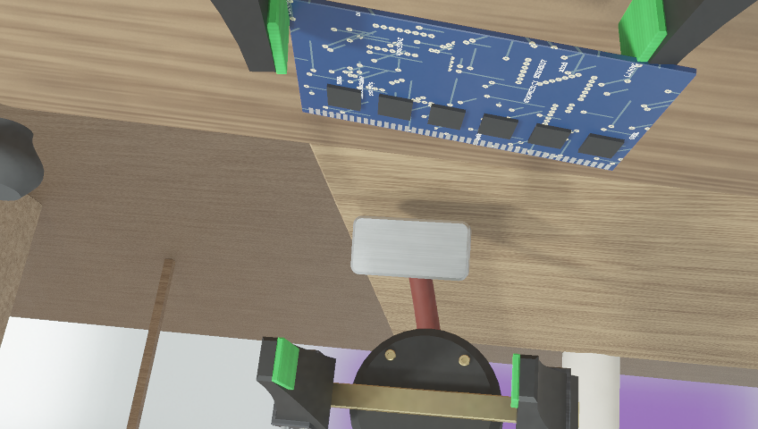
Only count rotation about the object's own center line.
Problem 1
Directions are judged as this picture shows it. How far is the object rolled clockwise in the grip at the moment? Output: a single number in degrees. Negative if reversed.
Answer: 11
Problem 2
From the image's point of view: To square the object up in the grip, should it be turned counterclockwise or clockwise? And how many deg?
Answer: 11° counterclockwise
